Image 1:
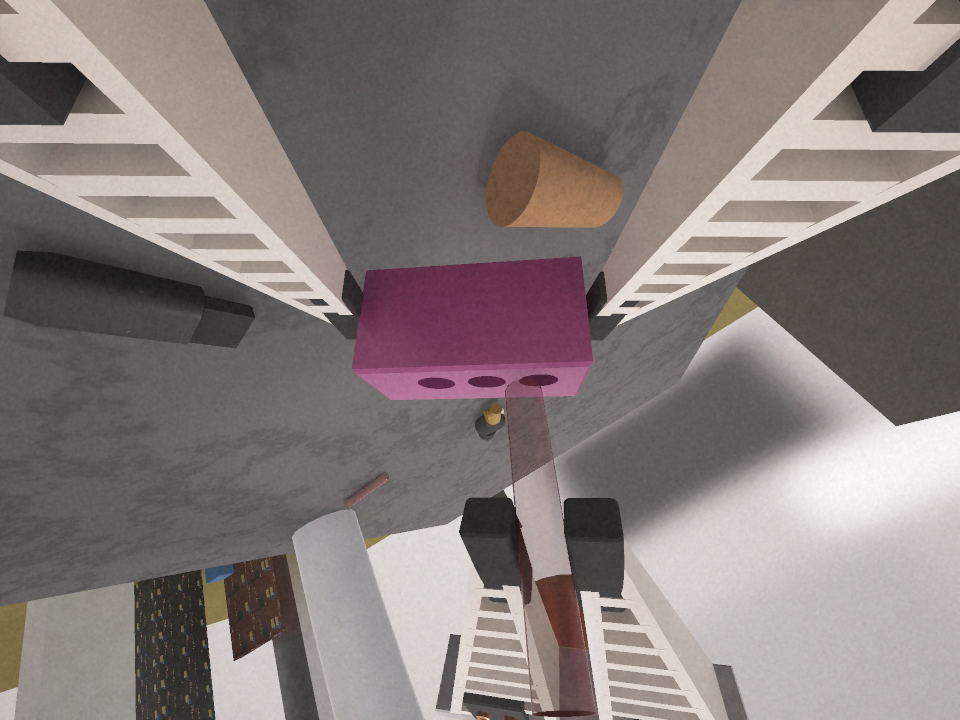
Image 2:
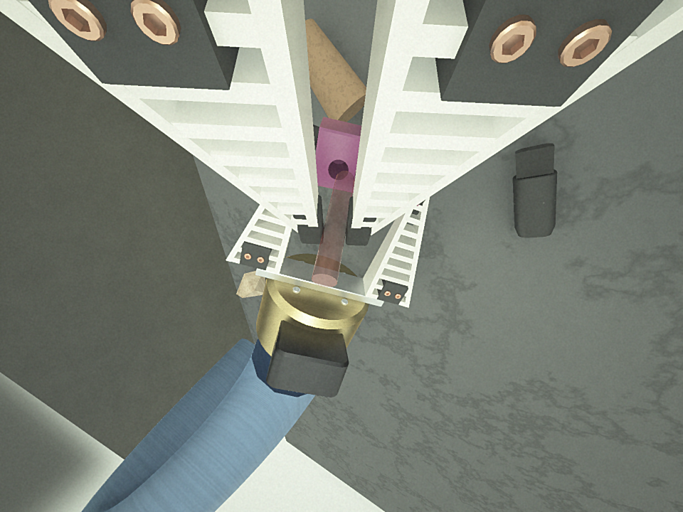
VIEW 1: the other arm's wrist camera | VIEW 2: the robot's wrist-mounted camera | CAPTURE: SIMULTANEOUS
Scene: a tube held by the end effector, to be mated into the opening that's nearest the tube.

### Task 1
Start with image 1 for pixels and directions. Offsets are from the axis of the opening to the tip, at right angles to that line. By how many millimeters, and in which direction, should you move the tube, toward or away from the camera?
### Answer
2.4 mm away from the camera
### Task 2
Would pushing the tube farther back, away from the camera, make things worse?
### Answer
No
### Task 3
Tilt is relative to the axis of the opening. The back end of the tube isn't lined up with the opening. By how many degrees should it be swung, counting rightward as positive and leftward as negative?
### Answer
-4.5°
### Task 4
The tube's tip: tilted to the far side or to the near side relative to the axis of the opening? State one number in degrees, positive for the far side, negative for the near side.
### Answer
18.7
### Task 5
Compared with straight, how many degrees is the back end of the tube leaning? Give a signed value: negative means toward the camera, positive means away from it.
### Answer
-18.7°
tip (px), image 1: [522, 388]
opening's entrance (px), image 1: [538, 380]
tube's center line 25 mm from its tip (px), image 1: [535, 489]
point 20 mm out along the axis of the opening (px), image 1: [542, 461]
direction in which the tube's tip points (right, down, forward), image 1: [-0.03, -0.76, 0.65]
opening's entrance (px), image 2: [338, 170]
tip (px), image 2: [345, 178]
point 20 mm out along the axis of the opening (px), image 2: [337, 185]
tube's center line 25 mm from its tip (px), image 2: [337, 215]
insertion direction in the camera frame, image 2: [0.00, -0.59, 0.81]
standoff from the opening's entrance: 2.7 mm
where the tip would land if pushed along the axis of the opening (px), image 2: [345, 176]
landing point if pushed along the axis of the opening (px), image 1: [522, 378]
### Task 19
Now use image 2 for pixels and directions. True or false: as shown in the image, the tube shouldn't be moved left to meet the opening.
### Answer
False
